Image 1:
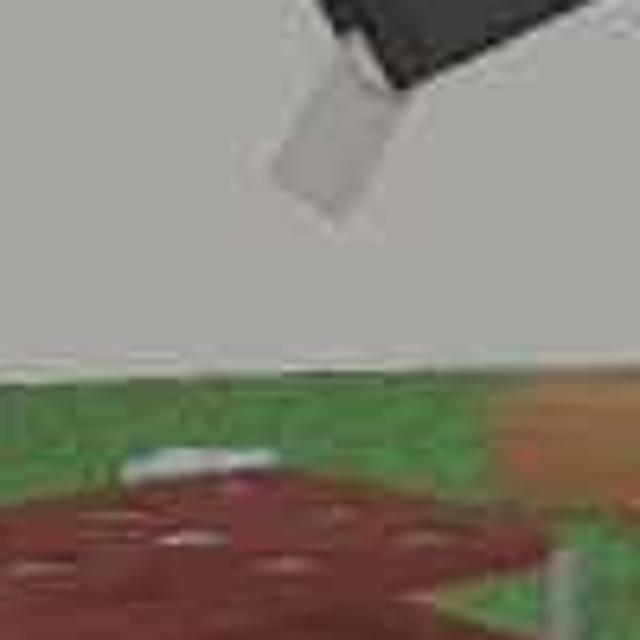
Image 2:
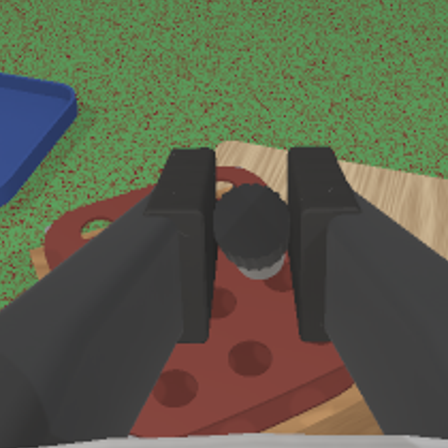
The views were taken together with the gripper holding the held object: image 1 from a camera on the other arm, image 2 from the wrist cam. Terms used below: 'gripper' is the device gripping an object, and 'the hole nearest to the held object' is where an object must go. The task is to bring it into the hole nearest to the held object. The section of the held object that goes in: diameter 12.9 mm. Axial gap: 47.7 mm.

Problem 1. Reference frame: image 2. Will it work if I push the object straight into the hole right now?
Not yet. Tilt the object's top 3° to the right and 32° further from the camera, pivoting on its tip. Shift the object 3 mm to the left and 1 mm nearer to the camera. Then push it straight in.
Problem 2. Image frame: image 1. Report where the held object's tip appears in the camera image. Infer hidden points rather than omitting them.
[305, 198]
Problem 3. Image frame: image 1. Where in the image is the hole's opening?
[328, 507]
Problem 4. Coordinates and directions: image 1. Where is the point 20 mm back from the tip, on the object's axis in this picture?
[368, 84]
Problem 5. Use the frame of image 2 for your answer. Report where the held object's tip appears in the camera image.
[259, 256]
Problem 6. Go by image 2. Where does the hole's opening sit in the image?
[250, 358]
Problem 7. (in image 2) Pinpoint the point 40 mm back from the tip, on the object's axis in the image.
[250, 221]
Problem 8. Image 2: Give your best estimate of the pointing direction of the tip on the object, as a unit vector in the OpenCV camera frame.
[0.05, 0.45, 0.89]
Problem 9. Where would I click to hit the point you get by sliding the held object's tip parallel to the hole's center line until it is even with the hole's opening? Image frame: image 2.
[260, 356]
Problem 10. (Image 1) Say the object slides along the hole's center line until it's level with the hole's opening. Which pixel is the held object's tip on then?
[322, 503]
